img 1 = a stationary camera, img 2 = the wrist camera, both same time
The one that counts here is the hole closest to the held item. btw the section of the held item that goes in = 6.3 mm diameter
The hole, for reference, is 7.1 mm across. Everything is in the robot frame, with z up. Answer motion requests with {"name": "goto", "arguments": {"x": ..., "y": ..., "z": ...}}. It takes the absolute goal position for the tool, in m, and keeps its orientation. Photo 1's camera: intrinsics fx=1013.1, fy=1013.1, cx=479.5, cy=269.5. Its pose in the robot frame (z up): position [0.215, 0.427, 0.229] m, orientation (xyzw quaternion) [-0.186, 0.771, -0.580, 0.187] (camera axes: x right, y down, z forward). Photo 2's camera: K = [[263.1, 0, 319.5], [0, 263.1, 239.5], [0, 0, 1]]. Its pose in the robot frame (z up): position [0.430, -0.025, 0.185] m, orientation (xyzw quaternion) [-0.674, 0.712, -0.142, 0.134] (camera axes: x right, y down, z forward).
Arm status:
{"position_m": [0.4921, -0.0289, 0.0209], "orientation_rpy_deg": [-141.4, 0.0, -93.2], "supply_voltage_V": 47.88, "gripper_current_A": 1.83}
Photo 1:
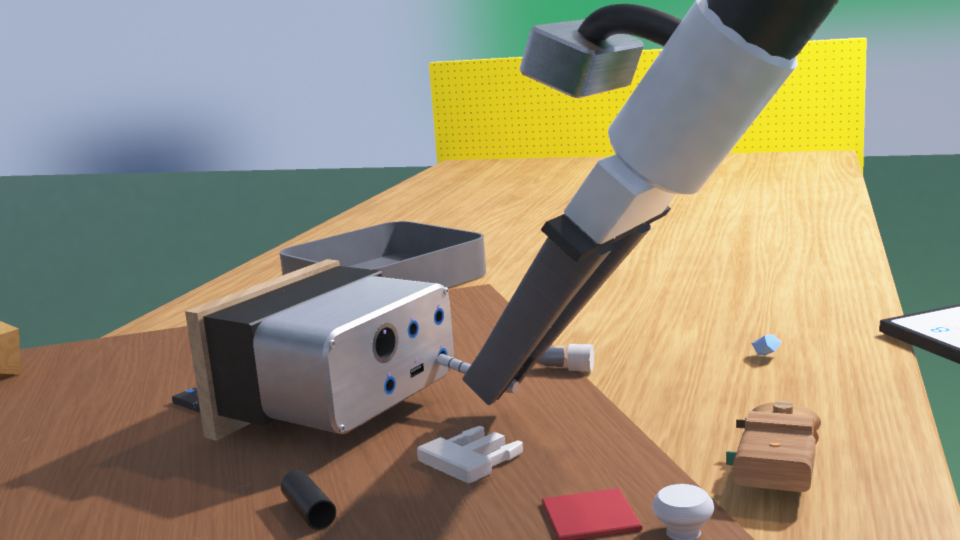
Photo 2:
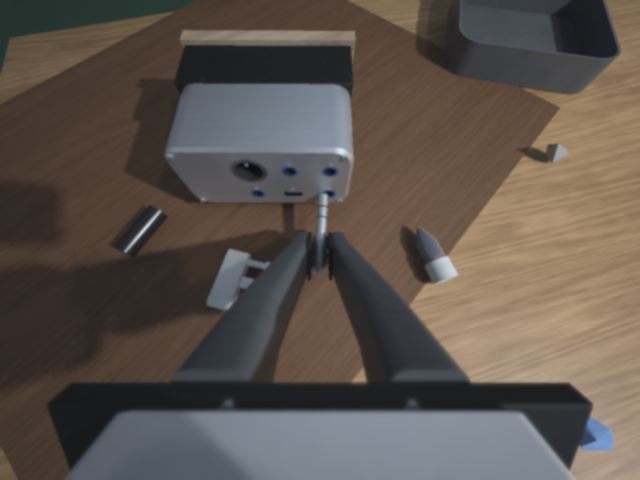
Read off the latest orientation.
[-141.4, 0.0, -93.2]

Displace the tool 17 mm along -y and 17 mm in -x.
{"name": "goto", "arguments": {"x": 0.4751, "y": -0.0459, "z": 0.0209}}
